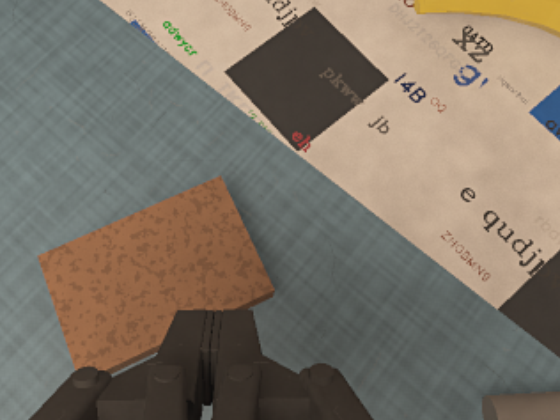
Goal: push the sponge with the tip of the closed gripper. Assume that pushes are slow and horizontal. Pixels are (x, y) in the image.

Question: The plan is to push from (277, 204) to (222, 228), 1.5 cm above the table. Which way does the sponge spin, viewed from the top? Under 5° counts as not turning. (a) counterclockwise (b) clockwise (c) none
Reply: c
